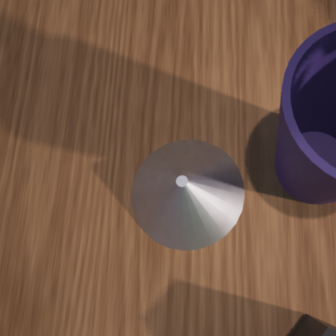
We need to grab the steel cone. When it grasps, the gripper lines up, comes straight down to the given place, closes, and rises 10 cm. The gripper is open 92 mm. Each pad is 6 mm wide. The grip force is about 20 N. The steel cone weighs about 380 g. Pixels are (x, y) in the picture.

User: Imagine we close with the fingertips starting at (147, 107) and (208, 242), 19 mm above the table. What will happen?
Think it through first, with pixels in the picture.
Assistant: Way in: clear.
The fingers overlap it by 12 mm from their tips.
They meet a corner or a slope.
That's too steep for friction to hold.
Answer: It slips out of the fingers as they lift.
